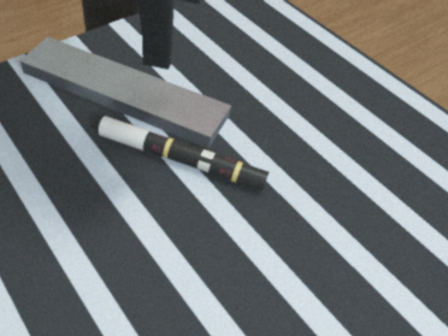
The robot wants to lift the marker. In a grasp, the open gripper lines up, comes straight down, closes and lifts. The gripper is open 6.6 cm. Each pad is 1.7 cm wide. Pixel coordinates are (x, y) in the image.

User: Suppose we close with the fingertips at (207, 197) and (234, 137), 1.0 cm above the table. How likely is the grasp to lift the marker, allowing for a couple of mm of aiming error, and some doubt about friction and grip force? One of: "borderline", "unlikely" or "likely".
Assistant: borderline
